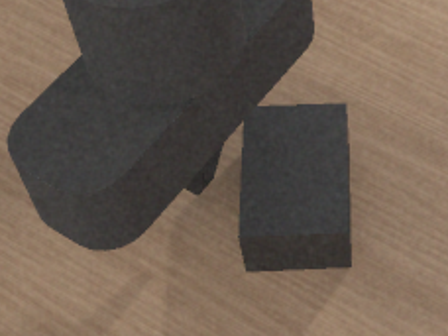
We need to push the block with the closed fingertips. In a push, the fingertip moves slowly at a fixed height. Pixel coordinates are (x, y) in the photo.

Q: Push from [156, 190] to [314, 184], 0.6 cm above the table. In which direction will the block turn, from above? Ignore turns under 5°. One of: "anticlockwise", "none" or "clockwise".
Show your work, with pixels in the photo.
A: In the photo, it goes mostly right.
The center of mass is at [297, 186]. Projected to the push's height, it's at [298, 195].
The push's line passes above the center of mass.
Pushing right, above the center of mass, turns it clockwise.
Answer: clockwise
